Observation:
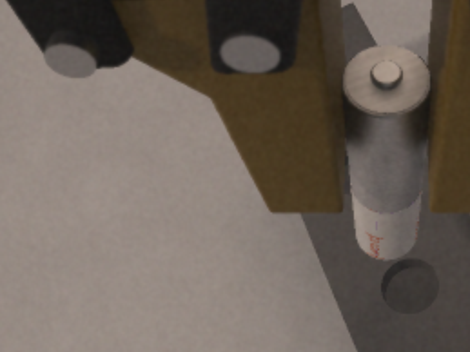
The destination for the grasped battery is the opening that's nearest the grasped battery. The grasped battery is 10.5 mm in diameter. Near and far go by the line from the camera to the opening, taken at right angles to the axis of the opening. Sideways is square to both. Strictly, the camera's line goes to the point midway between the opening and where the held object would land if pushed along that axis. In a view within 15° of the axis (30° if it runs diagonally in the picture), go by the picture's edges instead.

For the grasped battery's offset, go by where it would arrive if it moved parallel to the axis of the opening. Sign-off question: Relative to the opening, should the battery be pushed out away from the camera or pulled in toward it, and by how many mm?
In toward the camera, 5 mm
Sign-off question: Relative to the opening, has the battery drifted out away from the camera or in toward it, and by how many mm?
Out away from the camera, 5 mm
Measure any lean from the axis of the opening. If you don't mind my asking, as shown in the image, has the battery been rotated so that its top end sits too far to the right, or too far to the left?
Its top end sits 9.6° too far to the right.
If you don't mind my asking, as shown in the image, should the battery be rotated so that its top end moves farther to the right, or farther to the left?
Its top end should move 9.6° farther to the left.
